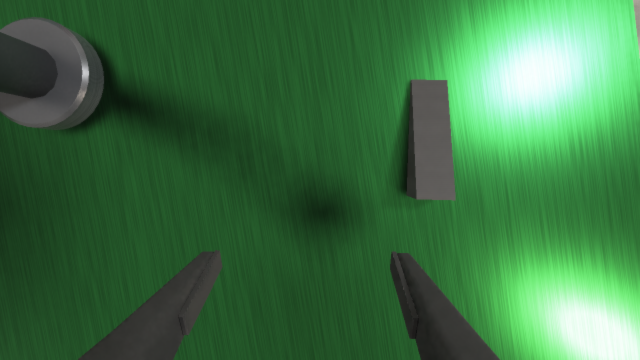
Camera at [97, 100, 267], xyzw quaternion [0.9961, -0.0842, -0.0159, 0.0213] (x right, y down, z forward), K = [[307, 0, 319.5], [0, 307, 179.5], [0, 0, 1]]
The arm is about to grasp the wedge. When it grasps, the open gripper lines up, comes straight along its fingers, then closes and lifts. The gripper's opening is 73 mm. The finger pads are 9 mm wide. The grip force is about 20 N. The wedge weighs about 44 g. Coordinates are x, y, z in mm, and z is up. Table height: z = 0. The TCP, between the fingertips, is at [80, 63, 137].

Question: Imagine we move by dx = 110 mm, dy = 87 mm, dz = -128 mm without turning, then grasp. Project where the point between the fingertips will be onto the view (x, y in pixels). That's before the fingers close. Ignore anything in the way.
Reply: [430, 87]

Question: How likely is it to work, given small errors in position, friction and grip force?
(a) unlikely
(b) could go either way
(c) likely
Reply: b
